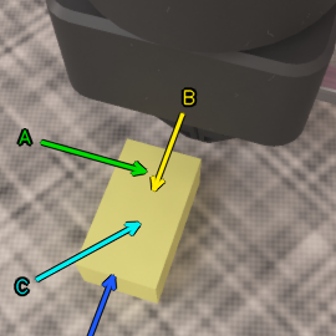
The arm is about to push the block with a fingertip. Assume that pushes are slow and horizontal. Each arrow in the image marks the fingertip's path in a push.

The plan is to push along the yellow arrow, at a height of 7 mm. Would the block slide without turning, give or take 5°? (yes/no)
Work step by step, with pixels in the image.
The push goes from (182, 114) to (154, 188).
In the image, it goes mostly down.
The center of mass is at (142, 220).
The push's line passes through the center of mass.
Pushing down, through the center of mass, slides it with almost no turn.
Answer: yes
